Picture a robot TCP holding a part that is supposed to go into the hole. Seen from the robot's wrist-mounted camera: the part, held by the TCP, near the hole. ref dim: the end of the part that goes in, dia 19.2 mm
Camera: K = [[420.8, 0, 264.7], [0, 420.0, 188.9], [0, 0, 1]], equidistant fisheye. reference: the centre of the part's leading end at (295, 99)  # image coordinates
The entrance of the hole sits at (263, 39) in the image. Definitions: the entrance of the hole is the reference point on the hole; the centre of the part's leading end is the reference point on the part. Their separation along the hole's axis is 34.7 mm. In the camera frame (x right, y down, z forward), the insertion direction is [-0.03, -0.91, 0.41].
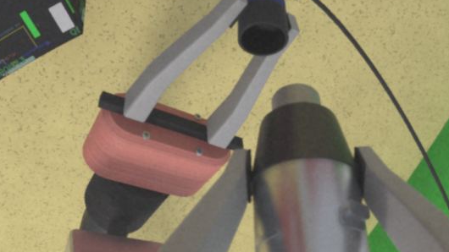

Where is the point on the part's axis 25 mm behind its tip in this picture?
(301, 151)
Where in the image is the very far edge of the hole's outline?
(264, 54)
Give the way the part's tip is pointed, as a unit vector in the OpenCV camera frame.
[-0.05, -0.88, 0.48]
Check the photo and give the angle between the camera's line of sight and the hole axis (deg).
45 deg
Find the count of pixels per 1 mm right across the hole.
2.3
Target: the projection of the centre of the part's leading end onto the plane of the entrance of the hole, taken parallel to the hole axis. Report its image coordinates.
(289, 36)
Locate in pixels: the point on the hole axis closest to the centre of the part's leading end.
(265, 101)
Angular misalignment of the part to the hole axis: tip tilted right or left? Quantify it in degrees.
Left, 1 deg
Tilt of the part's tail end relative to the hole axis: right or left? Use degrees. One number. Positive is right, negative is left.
1
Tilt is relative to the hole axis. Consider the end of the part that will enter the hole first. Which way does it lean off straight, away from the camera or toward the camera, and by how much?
Away from the camera, 4°
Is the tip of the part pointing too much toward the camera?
No
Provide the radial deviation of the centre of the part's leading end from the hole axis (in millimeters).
12 mm
